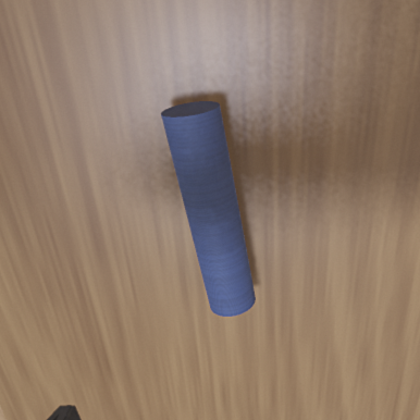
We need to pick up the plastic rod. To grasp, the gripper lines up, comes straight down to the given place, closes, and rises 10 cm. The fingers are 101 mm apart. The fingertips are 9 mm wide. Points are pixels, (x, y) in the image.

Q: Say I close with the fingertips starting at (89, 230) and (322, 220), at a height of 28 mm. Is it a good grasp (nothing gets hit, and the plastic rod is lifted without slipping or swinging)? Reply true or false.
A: false
